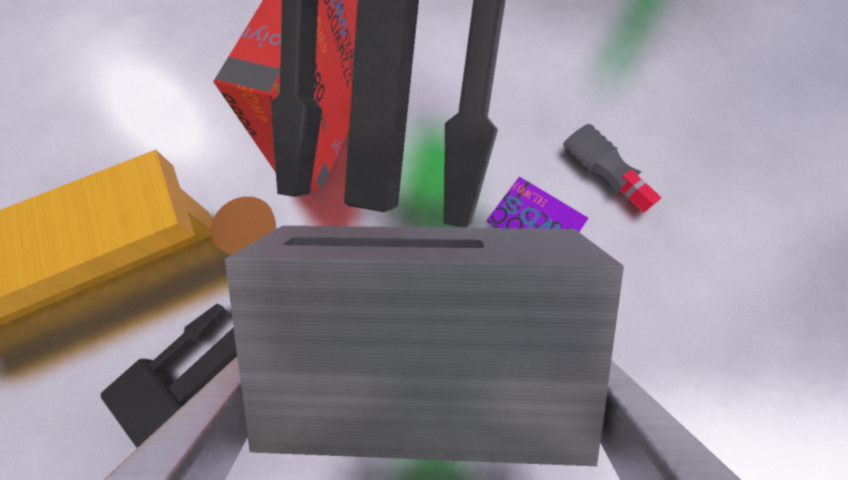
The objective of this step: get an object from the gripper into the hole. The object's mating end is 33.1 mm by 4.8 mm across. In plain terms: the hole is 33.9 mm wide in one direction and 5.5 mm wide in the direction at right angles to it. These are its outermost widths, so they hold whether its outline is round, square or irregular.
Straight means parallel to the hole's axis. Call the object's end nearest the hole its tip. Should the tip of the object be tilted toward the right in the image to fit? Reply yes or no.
yes

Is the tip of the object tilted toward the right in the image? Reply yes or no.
no

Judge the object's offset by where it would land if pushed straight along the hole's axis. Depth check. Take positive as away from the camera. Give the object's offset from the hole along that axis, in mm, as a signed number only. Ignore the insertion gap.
-8

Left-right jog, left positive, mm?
-2 mm

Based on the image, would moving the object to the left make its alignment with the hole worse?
Yes

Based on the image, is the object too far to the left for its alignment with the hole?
Yes
